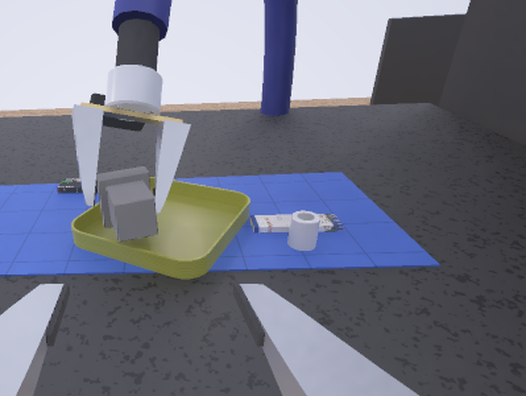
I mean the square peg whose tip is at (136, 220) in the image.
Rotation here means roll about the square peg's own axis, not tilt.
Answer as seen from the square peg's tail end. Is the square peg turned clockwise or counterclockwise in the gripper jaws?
Clockwise
